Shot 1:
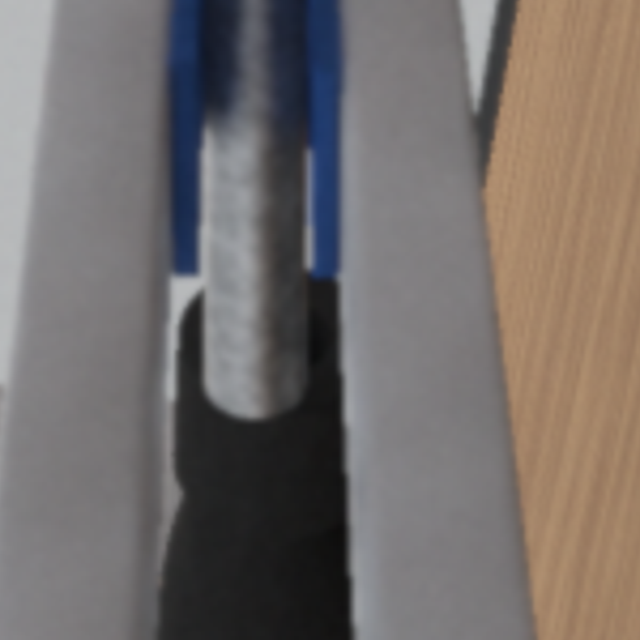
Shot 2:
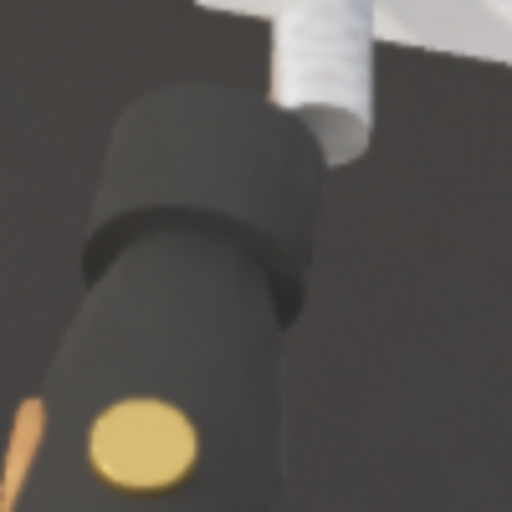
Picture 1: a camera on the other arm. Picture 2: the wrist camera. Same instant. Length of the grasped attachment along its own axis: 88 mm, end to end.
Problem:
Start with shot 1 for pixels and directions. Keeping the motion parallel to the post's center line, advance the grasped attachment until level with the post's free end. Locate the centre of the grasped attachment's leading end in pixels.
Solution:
[281, 322]
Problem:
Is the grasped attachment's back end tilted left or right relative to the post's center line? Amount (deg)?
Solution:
Left, 3°
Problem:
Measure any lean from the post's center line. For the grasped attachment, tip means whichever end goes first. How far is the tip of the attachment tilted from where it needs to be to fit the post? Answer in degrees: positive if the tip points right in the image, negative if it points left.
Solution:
+3°
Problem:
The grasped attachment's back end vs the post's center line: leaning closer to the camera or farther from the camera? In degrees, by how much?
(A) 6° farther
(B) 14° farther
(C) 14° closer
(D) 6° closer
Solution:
A
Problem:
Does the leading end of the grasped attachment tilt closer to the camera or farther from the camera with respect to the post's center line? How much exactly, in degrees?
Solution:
Closer, 6°
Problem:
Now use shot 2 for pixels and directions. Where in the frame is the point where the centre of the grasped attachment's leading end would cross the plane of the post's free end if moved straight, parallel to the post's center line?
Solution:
[220, 143]
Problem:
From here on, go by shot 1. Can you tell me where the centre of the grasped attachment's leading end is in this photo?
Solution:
[281, 334]
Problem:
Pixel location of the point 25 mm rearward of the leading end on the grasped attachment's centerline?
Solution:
[266, 583]
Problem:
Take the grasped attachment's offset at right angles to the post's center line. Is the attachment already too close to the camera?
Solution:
No
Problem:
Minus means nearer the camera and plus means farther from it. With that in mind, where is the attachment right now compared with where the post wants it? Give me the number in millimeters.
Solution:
+7.2 mm
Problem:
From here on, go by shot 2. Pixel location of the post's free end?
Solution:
[318, 134]
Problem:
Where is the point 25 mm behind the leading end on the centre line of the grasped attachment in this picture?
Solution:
[161, 423]
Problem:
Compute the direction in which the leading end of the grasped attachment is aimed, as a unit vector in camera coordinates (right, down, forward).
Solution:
[0.20, -0.69, 0.69]
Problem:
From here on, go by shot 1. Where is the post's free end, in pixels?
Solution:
[255, 383]
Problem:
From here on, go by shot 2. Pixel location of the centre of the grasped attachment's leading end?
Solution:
[219, 155]
